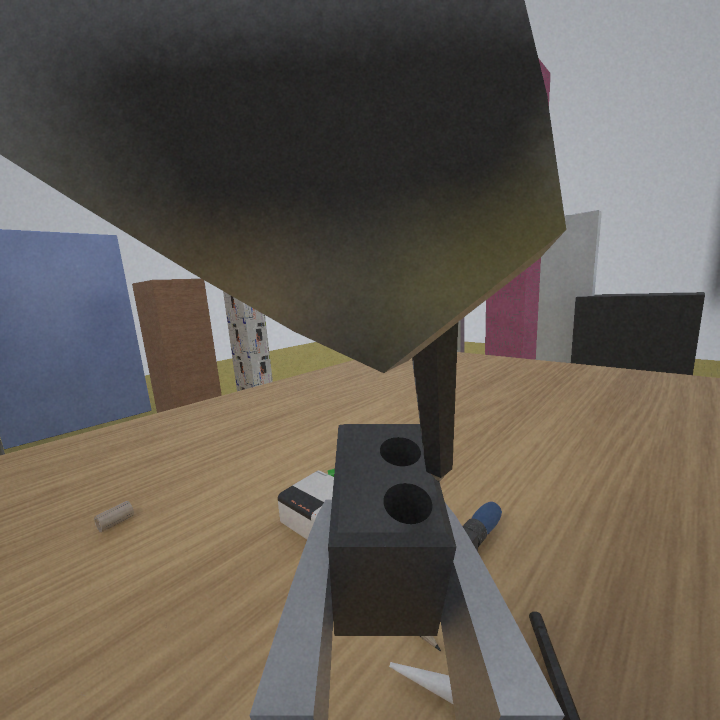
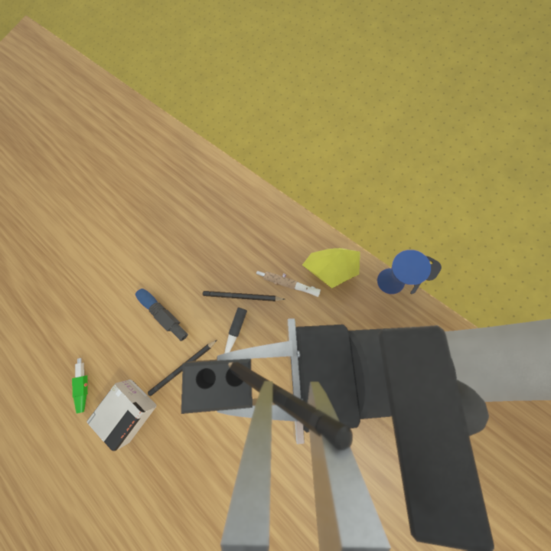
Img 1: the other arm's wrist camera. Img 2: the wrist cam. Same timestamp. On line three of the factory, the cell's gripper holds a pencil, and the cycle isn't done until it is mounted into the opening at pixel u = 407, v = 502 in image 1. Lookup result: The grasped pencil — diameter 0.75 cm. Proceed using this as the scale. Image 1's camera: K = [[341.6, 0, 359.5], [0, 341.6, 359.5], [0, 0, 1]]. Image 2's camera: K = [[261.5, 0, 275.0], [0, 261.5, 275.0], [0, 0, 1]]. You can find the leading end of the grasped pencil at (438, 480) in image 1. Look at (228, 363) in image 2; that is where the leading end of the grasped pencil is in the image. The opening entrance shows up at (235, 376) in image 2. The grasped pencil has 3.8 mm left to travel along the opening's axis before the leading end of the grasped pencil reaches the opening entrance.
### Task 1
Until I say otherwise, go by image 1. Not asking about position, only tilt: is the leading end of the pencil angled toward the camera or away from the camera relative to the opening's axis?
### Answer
Away
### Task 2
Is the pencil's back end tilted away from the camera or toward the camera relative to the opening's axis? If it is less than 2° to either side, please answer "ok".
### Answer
Toward
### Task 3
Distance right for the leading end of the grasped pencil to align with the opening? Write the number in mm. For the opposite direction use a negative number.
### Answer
-8
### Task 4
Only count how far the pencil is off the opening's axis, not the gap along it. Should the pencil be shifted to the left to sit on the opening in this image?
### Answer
Yes
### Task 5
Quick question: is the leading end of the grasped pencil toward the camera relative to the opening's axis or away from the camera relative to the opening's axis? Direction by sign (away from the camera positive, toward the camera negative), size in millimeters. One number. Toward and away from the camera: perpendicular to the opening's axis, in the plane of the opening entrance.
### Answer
+6
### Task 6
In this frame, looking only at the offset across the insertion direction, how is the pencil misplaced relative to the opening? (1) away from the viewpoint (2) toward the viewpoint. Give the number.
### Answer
1
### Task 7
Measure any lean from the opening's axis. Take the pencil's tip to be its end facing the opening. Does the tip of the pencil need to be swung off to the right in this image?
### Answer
No.
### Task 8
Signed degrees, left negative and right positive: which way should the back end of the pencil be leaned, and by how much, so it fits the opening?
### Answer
+5.1°
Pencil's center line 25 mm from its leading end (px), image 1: (437, 441)
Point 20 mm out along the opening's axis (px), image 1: (413, 447)
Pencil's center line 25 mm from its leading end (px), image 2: (242, 372)
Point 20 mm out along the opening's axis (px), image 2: (234, 379)
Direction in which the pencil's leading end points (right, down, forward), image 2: [-0.49, 0.08, 0.87]
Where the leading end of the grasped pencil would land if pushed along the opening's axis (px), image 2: (228, 363)
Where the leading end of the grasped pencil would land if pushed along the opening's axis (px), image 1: (437, 489)
